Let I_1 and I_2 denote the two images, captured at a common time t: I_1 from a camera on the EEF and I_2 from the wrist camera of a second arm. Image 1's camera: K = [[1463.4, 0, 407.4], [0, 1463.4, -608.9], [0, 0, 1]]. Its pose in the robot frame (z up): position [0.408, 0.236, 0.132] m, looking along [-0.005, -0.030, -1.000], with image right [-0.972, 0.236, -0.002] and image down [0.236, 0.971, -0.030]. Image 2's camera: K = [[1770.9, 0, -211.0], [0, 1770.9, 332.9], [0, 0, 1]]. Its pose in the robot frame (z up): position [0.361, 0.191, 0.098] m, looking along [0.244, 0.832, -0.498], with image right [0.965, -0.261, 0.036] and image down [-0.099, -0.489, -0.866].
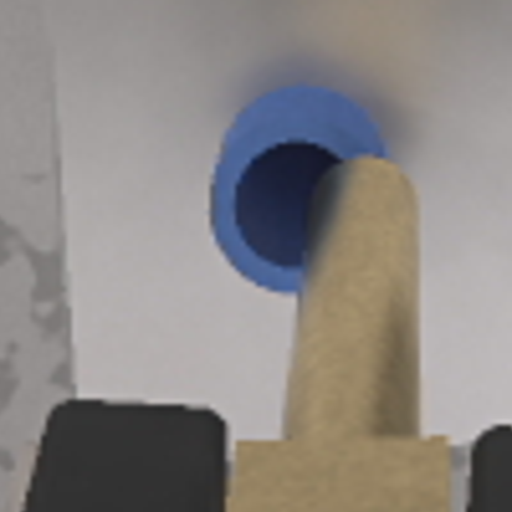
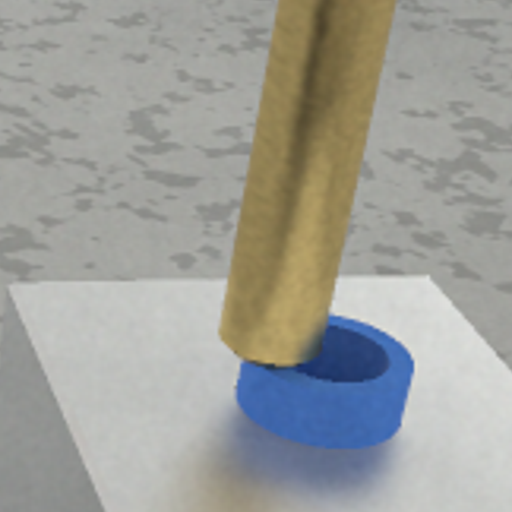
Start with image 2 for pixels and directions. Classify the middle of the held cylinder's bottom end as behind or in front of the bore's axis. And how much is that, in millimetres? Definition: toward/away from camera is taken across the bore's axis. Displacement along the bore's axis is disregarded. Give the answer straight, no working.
In front, 1.6 mm
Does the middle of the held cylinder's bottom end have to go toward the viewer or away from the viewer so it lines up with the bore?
Away
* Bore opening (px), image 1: (296, 205)
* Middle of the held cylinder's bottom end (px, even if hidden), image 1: (364, 205)
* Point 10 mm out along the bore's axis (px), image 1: (283, 296)
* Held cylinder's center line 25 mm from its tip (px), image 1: (347, 485)
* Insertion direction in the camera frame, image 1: [0.00, 0.03, 1.00]
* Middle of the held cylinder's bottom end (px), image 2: (267, 349)
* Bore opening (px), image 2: (329, 352)
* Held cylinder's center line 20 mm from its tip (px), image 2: (321, 77)
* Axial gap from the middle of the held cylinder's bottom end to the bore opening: 0.2 mm
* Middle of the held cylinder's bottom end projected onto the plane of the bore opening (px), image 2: (267, 351)
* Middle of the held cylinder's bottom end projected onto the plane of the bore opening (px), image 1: (364, 203)
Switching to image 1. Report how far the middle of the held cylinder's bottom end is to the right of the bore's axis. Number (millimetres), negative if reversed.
+4.3
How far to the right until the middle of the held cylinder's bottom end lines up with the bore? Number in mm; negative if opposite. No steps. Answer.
-4.3
